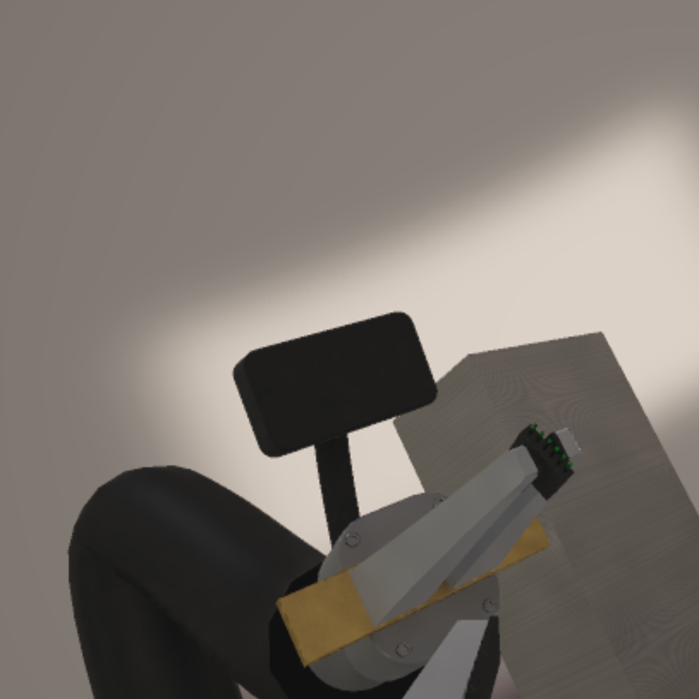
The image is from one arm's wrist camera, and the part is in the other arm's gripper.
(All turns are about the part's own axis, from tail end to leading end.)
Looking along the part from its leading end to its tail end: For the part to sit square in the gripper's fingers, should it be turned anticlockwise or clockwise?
clockwise
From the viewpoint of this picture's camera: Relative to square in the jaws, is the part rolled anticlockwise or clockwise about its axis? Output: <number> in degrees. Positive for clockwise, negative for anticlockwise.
-15
